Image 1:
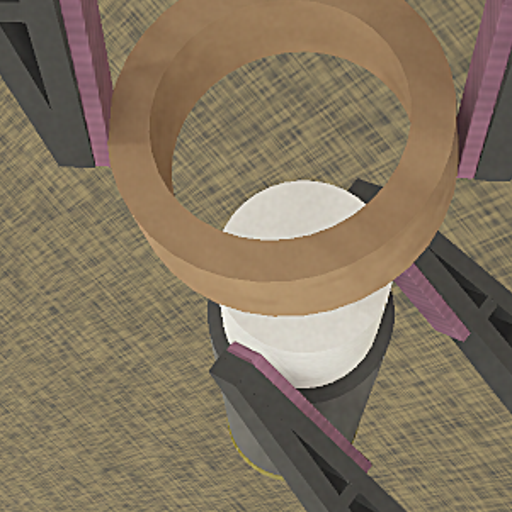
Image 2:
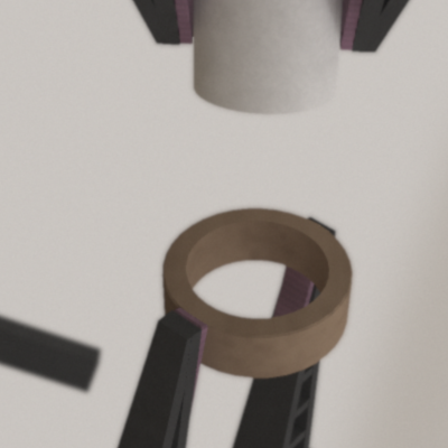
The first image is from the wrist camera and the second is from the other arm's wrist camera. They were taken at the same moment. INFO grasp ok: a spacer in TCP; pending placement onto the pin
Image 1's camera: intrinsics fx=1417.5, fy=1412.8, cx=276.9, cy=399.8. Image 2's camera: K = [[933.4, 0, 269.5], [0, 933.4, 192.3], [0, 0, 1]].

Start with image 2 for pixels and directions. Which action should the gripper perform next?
Swing the spacer's tail end 10° toward the viewer, pivoting on its leading end. Shift the spacer 2 mm toward the viewer. Then slide it straight on.
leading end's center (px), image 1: [292, 162]
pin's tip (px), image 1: [304, 265]
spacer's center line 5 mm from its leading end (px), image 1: [285, 138]
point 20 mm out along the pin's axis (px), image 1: [308, 213]
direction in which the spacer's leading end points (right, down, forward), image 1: [0.14, 0.27, 0.95]
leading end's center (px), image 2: [257, 266]
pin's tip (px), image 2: [264, 86]
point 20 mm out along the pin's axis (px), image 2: [260, 210]
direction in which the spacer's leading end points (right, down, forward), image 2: [0.03, -0.79, -0.62]
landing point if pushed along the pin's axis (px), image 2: [264, 81]
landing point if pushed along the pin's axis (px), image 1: [289, 254]
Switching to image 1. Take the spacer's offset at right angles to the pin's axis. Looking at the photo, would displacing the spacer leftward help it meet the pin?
No
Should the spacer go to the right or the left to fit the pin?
It should go to the right.
